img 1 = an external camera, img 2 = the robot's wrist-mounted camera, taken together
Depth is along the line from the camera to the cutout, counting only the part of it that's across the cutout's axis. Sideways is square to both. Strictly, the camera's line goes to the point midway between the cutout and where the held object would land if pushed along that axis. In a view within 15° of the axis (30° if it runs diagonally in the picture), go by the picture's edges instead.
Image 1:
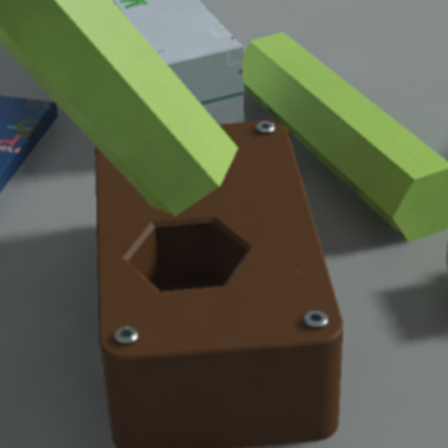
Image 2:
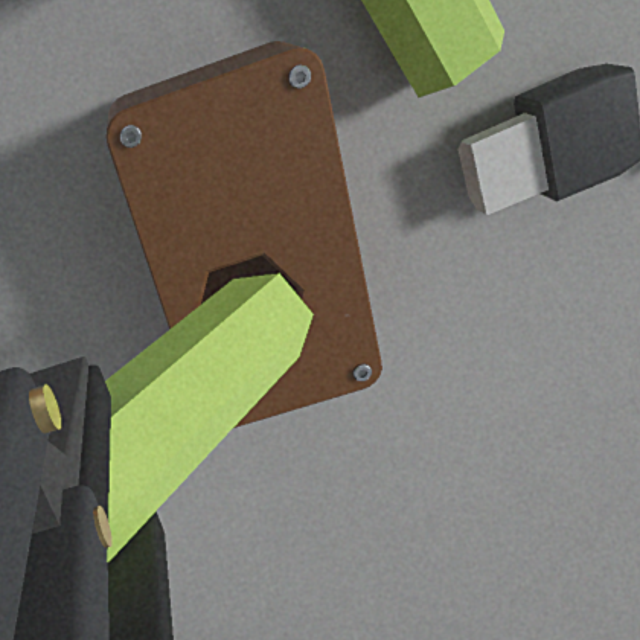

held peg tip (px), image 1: (194, 177)
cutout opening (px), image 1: (187, 252)
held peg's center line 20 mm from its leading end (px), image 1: (134, 111)
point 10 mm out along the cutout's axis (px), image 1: (184, 215)
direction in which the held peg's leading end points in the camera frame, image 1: [0.63, 0.66, 0.40]
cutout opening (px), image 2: (247, 308)
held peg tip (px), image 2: (266, 318)
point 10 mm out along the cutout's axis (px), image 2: (253, 323)
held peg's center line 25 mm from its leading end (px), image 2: (212, 367)
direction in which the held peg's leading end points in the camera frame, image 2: [0.53, -0.50, 0.69]
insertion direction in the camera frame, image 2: [-0.03, -0.49, 0.87]
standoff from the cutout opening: 17.2 mm
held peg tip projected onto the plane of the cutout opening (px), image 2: (254, 292)
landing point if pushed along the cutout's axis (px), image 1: (197, 242)
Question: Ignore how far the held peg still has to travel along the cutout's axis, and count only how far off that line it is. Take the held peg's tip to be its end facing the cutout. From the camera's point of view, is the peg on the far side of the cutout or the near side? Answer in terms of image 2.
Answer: The near side
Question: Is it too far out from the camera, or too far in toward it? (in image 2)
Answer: Too far in toward the camera, 2.9 mm.
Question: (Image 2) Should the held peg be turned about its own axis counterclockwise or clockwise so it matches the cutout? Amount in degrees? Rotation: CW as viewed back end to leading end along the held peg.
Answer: 0.0°
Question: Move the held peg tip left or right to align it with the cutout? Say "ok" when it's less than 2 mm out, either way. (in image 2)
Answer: left
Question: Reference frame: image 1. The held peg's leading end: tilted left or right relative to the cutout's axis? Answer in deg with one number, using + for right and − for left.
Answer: 34.1
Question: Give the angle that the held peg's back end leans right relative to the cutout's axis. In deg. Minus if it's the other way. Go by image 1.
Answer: -34.1
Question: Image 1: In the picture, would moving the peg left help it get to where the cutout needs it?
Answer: Yes
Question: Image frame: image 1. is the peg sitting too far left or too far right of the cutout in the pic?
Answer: too far right
